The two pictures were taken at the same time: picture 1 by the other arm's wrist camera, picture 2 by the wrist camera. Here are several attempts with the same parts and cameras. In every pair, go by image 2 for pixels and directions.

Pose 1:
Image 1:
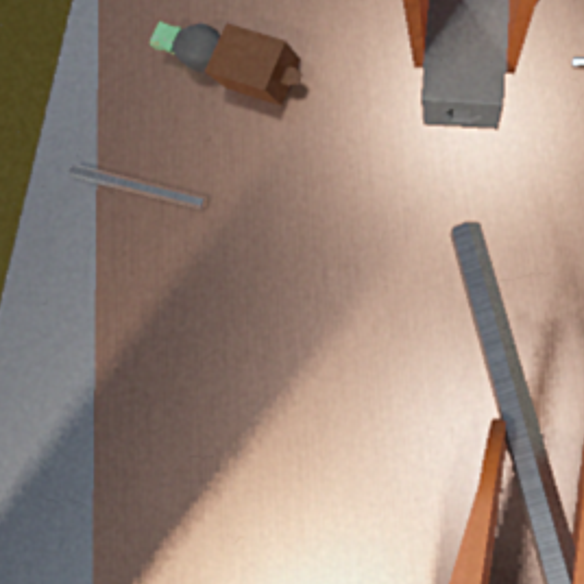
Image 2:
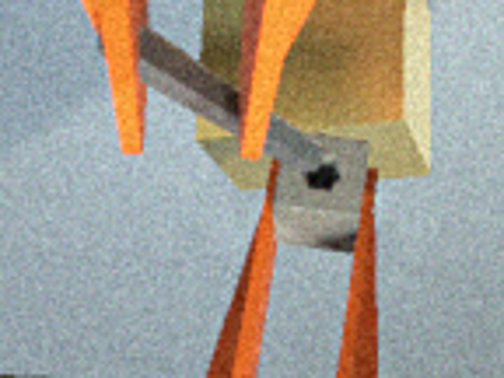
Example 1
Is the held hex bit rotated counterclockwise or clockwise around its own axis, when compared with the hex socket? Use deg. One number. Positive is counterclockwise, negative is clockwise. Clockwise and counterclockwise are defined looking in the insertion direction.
21.8
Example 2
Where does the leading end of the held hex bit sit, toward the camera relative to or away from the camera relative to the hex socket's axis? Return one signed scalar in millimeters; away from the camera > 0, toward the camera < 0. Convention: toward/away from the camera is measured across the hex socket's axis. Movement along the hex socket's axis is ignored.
-4.6
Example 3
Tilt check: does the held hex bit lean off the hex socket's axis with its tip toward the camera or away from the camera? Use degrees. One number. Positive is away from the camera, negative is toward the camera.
7.2
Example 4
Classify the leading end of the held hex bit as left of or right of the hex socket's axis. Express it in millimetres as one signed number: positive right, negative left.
-2.2
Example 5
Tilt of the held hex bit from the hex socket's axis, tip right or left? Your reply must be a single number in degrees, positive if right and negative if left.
18.8
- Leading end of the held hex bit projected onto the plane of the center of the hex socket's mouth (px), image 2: (307, 199)
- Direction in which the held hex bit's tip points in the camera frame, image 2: [0.40, 0.10, 0.91]

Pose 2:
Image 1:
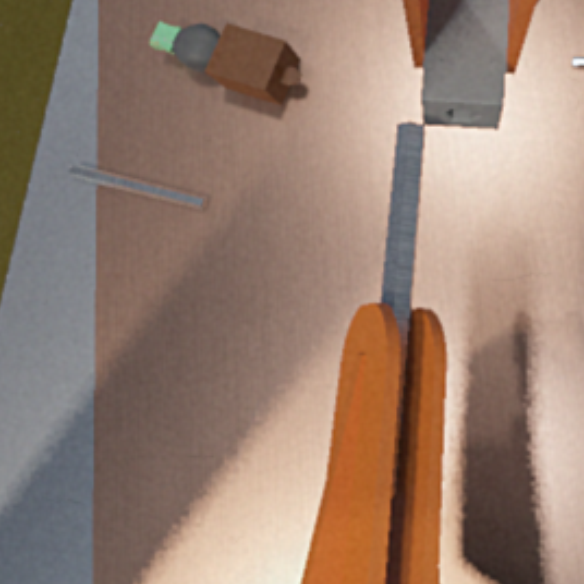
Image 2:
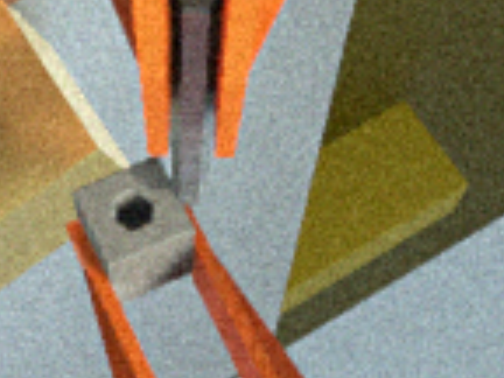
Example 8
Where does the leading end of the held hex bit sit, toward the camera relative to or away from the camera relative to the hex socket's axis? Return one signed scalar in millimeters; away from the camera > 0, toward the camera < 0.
1.8
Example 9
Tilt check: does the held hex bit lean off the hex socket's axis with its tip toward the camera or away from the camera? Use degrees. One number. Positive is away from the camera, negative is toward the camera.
0.0
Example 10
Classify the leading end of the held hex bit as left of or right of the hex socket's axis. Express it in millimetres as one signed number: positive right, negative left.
8.7
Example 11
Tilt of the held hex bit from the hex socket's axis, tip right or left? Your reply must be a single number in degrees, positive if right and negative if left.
0.0
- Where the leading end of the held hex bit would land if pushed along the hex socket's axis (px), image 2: (189, 196)
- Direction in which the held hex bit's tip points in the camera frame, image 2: [-0.03, 0.26, 0.96]

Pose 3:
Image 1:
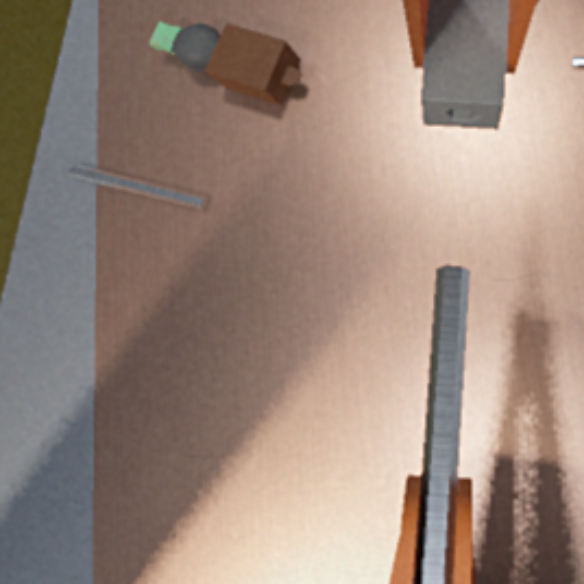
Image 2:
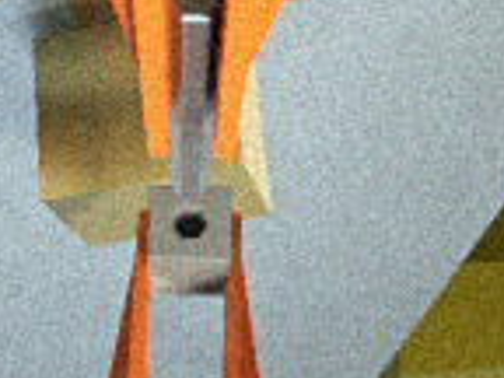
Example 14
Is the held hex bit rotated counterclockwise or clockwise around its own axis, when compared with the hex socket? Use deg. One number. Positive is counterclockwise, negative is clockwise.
0.0
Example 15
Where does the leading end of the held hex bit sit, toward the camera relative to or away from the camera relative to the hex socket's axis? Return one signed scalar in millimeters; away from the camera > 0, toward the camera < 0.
-3.3
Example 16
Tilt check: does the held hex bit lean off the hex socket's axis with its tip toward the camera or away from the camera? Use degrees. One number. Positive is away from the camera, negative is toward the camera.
2.1
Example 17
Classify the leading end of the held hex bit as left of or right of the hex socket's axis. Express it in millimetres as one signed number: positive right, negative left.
-0.2
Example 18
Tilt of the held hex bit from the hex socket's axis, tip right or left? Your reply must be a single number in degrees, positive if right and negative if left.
-0.1
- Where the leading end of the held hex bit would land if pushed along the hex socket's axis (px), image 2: (187, 239)
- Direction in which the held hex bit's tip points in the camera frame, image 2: [-0.03, 0.23, 0.97]
